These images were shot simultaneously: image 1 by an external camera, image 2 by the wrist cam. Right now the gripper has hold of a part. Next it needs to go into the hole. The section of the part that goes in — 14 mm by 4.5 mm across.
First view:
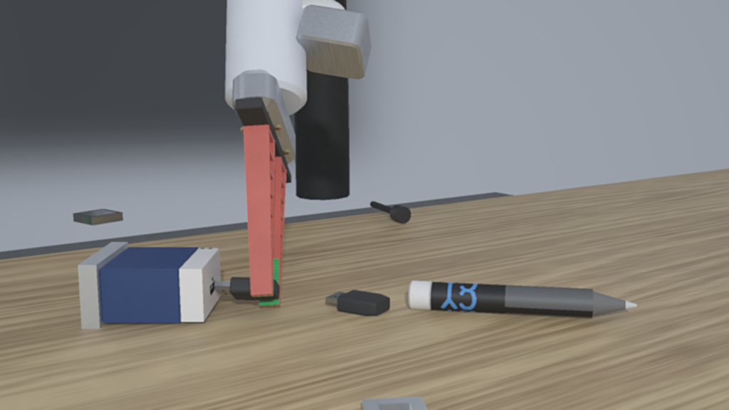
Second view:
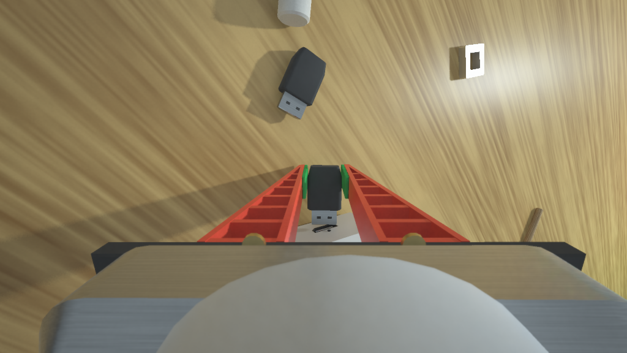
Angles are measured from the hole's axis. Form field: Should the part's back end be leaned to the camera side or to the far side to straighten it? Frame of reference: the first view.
The back end should be leaned 4° to the far side.

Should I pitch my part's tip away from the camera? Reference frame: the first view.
No.
